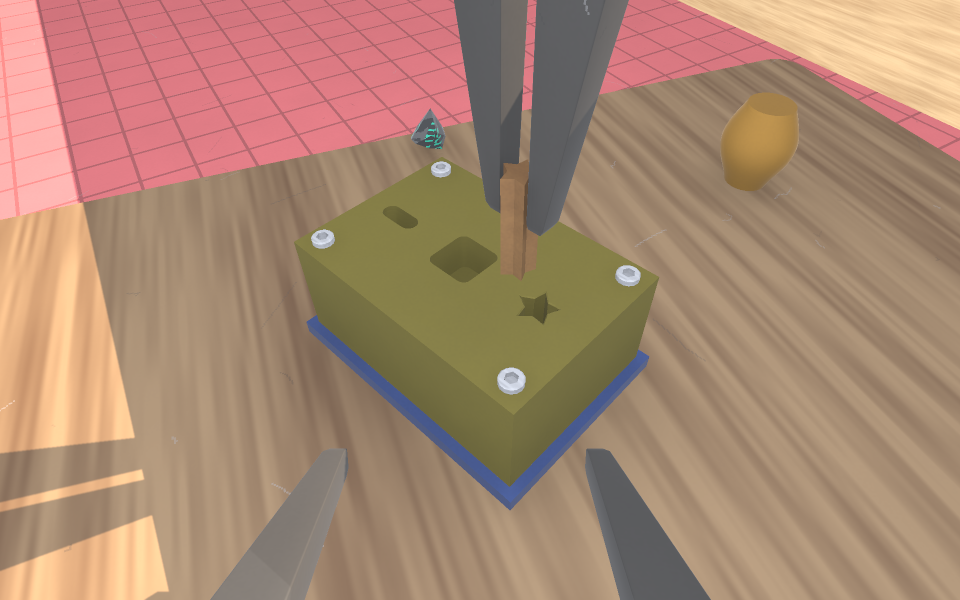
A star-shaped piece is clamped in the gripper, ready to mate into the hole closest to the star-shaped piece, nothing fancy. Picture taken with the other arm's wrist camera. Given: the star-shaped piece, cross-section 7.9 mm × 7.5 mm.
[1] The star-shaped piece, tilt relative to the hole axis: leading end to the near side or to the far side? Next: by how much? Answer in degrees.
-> far side, 4°

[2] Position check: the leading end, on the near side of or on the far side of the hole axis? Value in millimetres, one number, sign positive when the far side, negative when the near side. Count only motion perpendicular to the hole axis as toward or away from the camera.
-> +1

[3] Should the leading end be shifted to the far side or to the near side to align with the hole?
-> near side

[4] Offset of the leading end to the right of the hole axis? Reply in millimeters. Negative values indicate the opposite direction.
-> -5

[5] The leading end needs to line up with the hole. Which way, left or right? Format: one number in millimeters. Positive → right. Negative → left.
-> +5

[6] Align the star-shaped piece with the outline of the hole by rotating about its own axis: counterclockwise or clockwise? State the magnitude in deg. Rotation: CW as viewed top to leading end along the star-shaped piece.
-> 0°

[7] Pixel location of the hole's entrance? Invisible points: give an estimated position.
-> (537, 306)

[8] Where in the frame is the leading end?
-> (517, 267)

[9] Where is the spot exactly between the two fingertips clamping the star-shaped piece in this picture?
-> (521, 216)

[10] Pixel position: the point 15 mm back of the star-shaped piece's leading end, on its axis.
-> (518, 217)

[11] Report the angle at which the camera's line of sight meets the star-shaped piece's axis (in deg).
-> 43°

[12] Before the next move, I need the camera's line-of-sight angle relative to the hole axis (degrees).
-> 43°

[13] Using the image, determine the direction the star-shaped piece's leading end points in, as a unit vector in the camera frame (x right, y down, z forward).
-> [0.03, 0.64, 0.77]

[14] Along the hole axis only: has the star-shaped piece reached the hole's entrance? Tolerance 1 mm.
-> no

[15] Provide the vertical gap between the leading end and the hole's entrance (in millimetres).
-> 11 mm

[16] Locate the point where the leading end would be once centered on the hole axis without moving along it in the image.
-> (540, 273)

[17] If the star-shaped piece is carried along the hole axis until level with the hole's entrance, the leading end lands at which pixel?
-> (515, 301)

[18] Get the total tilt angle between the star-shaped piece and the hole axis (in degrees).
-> 4°
